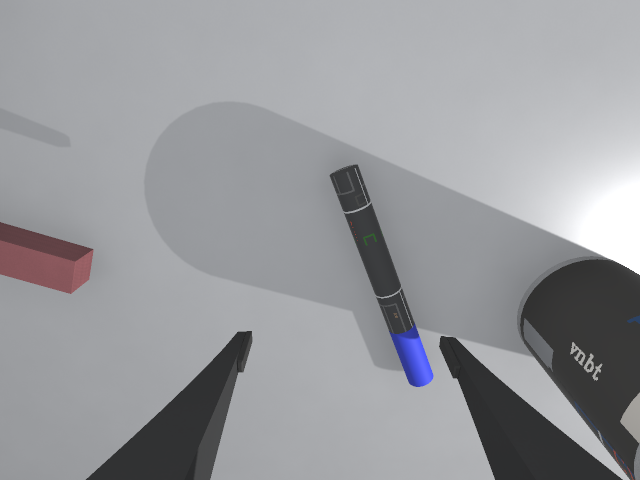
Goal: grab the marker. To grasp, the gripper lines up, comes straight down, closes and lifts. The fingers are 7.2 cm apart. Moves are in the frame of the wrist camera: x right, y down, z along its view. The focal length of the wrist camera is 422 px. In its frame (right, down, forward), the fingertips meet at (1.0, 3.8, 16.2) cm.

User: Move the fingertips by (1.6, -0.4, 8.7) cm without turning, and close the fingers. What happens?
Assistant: It's held firmly, and lifts cleanly.

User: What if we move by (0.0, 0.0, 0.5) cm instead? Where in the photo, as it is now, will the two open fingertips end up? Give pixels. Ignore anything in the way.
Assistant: (254, 333) and (436, 338)

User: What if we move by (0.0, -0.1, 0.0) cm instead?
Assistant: (252, 334) and (439, 339)
